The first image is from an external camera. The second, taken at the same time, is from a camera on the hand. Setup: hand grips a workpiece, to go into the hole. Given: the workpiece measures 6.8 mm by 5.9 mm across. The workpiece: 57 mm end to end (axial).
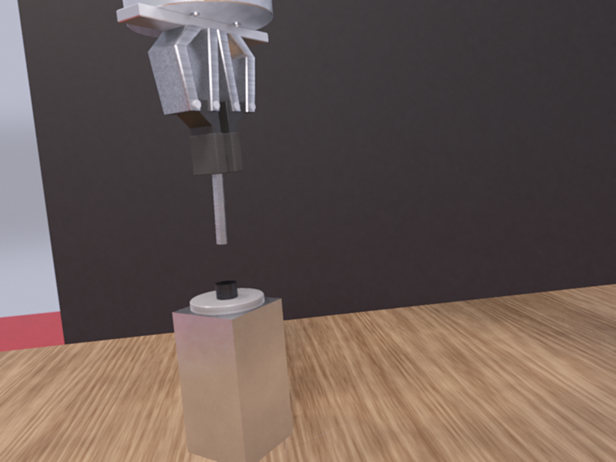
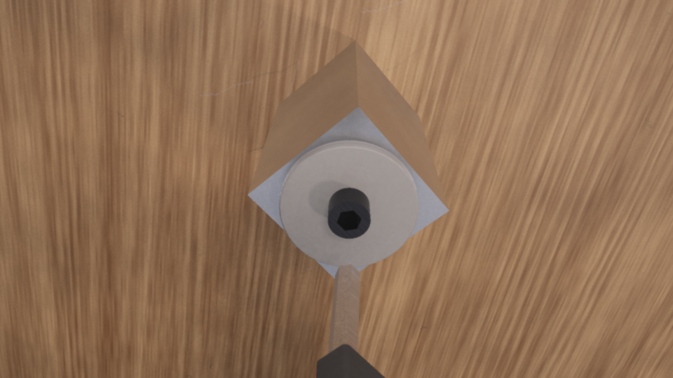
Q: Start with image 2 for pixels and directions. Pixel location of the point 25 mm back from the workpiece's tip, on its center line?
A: (343, 338)

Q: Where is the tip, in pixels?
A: (347, 273)

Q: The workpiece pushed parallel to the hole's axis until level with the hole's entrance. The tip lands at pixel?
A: (347, 227)

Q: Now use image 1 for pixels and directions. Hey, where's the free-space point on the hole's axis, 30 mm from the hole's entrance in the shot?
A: (221, 233)

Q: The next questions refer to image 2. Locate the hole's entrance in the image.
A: (349, 220)

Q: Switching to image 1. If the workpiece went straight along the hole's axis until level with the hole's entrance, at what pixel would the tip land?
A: (225, 281)

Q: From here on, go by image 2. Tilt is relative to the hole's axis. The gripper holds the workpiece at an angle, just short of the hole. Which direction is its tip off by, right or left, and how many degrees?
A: Right, 2 degrees

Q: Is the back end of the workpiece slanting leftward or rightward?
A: It slants leftward.

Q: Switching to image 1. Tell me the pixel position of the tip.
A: (222, 244)

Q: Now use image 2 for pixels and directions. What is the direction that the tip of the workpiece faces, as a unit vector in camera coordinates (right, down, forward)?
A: [0.05, -0.47, 0.88]

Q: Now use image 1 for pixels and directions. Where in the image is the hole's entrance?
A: (225, 282)

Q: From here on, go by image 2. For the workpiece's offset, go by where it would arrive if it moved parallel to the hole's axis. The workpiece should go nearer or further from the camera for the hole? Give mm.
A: Nearer, 2.5 mm.

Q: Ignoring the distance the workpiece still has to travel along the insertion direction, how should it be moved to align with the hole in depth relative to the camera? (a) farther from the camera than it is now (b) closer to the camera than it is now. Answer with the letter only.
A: b

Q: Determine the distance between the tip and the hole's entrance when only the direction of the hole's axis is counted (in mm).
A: 23.3 mm

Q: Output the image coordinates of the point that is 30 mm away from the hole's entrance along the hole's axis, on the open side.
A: (349, 280)
